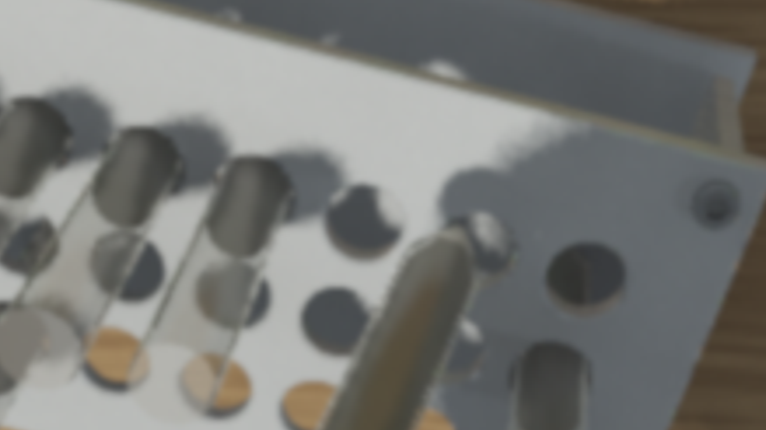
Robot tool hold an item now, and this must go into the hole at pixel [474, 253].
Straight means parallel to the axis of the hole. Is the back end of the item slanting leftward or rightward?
It slants leftward.
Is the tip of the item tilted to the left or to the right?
The tip is tilted to the right.
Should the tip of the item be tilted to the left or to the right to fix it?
The tip should be tilted to the left.
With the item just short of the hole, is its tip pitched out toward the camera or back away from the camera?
Out toward the camera
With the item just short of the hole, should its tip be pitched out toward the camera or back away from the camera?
Back away from the camera
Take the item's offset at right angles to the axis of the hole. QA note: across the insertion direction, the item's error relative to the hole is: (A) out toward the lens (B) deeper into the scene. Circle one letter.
A
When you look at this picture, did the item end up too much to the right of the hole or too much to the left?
left
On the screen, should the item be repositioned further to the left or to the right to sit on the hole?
It should be repositioned further to the right.
